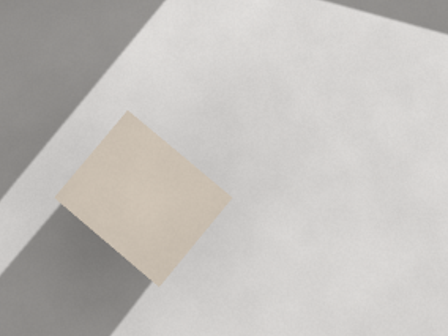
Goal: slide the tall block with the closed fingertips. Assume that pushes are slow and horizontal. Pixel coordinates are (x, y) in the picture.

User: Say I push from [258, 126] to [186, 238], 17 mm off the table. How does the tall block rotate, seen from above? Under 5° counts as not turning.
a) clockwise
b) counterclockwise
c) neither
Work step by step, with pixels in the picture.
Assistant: In the picture, it goes mostly down.
The center of mass is at [142, 198].
The push's line passes right of the center of mass.
Pushing down, right of the center of mass, turns it clockwise.
Answer: a
